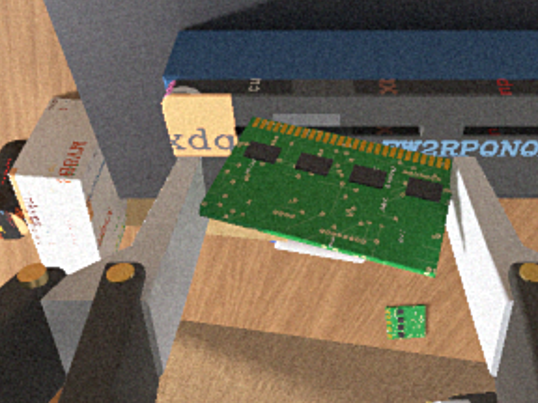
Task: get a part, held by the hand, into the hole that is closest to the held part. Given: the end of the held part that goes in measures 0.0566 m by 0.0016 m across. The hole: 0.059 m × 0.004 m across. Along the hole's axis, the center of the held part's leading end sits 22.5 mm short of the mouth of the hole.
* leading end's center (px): (351, 139)
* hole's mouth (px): (328, 131)
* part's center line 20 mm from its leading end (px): (329, 195)
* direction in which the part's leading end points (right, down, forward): [0.30, -0.67, 0.68]
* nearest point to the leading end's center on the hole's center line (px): (328, 184)
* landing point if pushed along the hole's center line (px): (349, 86)

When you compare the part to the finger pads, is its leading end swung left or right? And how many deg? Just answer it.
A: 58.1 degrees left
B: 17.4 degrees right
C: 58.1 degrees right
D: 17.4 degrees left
B

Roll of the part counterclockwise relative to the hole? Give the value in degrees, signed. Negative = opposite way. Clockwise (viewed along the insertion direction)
0.0

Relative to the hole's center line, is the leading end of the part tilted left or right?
right

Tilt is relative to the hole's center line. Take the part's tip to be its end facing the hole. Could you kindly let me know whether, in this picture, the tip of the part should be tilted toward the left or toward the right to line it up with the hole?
The tip should be tilted toward the left.

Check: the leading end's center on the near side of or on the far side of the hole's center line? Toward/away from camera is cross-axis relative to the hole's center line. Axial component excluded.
near side

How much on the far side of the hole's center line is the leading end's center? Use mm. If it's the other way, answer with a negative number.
-17.9
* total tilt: 17.5 degrees
